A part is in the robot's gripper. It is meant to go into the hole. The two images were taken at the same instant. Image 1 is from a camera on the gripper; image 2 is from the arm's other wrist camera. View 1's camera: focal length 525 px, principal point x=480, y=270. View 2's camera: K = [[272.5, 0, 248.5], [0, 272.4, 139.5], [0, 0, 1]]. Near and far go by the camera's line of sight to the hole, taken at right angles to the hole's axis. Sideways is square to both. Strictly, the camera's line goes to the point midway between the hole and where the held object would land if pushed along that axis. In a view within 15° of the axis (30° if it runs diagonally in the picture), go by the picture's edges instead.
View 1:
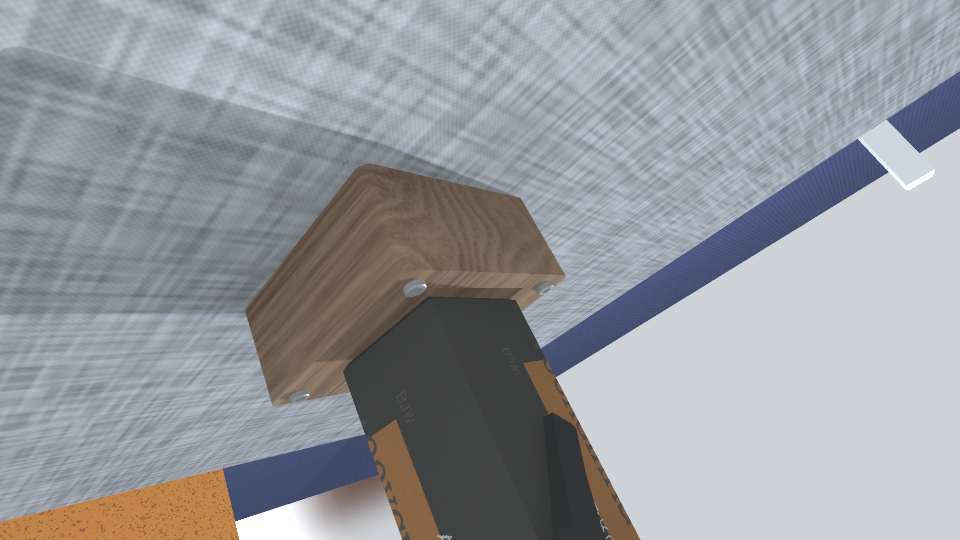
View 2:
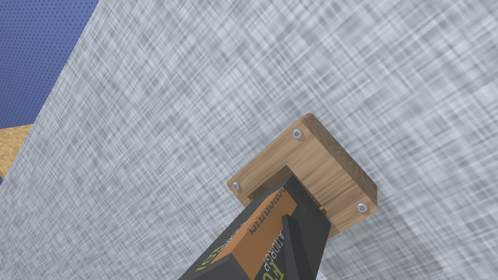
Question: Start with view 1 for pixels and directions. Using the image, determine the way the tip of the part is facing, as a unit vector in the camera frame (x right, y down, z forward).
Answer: [-0.42, -0.83, 0.38]
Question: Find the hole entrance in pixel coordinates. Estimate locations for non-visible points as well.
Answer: x=441, y=323
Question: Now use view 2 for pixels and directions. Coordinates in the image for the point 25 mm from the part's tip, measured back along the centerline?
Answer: x=274, y=236
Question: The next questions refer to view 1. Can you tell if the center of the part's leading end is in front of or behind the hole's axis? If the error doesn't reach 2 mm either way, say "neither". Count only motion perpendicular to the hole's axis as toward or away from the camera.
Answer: in front
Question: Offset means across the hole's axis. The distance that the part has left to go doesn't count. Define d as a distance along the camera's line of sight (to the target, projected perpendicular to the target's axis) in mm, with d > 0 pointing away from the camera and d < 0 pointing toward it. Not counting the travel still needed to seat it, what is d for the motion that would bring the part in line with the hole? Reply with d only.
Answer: 3
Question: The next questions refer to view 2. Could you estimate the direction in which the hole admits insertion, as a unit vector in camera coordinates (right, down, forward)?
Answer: [0.41, -0.23, 0.88]
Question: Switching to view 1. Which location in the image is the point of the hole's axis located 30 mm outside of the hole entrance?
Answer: x=492, y=438
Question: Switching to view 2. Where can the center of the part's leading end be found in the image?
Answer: x=289, y=211
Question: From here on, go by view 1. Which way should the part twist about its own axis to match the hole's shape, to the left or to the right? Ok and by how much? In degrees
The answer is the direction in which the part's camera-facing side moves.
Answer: 3 deg left
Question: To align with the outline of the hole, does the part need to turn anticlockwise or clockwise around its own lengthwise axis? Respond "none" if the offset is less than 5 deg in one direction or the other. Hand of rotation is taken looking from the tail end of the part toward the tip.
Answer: none
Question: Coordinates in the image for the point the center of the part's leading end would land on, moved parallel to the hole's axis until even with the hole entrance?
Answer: x=428, y=324
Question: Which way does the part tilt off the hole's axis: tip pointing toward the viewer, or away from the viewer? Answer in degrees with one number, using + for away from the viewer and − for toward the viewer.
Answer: 0
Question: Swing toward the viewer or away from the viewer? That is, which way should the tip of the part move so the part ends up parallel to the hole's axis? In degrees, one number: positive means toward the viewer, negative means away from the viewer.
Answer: 0
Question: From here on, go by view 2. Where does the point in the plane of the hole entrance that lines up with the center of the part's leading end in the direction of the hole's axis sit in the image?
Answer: x=290, y=210
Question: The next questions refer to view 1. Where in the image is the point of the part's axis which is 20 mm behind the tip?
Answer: x=464, y=407
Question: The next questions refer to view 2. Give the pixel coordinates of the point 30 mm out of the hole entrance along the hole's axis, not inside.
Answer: x=265, y=233
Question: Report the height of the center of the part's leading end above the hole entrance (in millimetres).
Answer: 2
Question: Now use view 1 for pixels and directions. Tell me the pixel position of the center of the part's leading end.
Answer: x=430, y=330
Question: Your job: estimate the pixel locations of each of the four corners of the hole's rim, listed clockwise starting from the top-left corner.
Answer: x=353, y=360, x=433, y=288, x=523, y=288, x=446, y=349
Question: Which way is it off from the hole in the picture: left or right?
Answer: Left
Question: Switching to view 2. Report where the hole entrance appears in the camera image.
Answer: x=284, y=203
